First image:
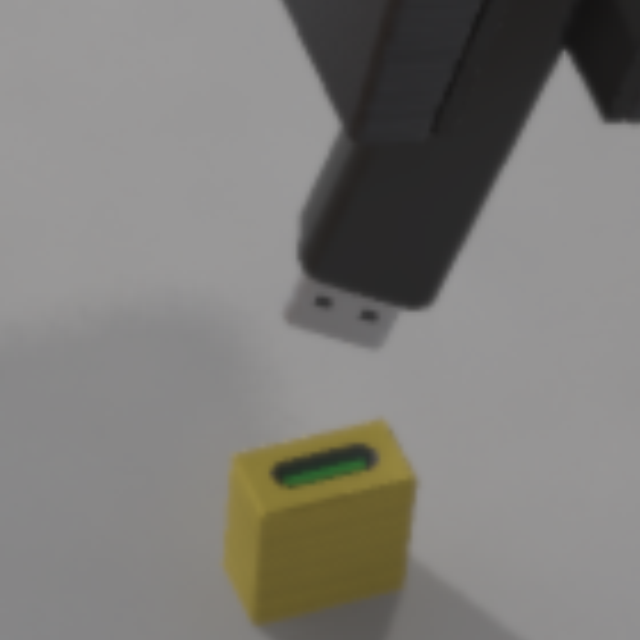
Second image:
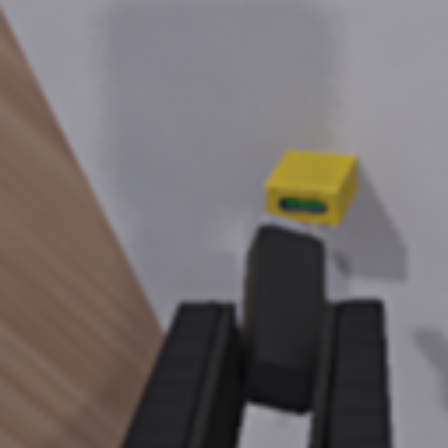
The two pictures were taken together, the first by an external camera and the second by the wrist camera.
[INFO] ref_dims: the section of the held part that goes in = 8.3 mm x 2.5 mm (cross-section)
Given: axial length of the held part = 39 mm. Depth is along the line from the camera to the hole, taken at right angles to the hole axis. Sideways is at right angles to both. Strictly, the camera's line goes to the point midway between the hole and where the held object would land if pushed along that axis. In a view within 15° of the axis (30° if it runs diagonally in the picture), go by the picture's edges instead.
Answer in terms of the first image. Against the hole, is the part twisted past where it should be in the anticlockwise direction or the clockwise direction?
clockwise
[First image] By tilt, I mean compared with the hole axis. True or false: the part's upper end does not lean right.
false
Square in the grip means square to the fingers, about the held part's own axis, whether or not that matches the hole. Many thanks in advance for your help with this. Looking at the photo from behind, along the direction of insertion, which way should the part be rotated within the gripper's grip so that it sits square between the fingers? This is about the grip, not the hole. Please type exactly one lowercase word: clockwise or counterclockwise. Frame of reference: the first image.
counterclockwise
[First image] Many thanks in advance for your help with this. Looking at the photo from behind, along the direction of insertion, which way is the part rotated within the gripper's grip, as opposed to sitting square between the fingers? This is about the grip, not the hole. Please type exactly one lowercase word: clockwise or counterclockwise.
clockwise
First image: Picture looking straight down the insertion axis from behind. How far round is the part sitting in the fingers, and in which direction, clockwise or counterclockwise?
24° clockwise
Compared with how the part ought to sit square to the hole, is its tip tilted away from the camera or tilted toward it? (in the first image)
Toward it
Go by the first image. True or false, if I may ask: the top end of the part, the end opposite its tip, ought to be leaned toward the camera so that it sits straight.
True
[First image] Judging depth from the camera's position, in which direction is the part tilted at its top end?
Away from the camera's position
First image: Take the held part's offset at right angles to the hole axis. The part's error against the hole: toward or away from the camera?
Away
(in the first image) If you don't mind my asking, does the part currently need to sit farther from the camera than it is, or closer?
closer
